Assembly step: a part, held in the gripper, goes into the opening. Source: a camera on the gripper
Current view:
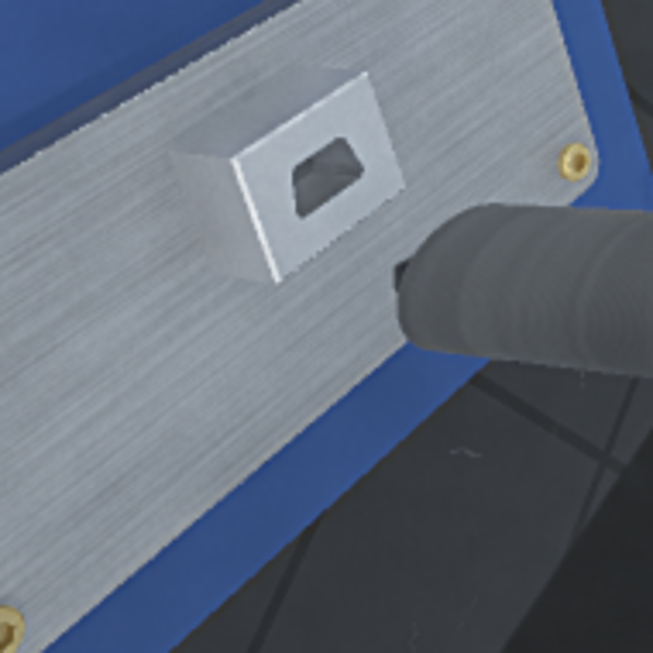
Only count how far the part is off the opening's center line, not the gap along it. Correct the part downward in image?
No
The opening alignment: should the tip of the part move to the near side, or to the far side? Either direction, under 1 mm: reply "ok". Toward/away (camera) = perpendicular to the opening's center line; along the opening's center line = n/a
Far side
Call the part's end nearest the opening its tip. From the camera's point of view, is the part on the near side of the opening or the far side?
The near side.
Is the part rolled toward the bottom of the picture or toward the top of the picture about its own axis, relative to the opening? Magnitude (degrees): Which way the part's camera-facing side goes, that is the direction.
7.3° up
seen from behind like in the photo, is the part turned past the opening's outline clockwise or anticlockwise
clockwise
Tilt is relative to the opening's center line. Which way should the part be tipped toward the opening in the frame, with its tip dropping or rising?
rising
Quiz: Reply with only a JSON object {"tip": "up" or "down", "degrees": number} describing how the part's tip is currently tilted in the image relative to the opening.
{"tip": "down", "degrees": 2.8}
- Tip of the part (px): (407, 270)
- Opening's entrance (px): (325, 174)
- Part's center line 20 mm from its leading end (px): (550, 282)
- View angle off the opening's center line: 39.1°
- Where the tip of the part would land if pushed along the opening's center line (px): (223, 240)
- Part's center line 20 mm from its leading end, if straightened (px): (553, 293)
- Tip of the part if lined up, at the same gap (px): (506, 196)
